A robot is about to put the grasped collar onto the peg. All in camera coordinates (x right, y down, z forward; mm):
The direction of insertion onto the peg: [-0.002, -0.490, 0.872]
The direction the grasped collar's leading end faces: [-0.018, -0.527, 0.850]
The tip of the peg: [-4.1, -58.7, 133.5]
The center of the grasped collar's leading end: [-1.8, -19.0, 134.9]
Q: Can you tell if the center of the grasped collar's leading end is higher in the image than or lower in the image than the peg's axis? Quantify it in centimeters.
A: 3.53 cm lower
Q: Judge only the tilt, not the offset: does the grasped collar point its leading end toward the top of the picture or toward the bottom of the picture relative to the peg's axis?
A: up
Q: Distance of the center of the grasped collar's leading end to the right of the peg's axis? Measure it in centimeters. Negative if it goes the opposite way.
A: 0.22
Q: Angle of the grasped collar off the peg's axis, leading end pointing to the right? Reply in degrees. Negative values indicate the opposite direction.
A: -1
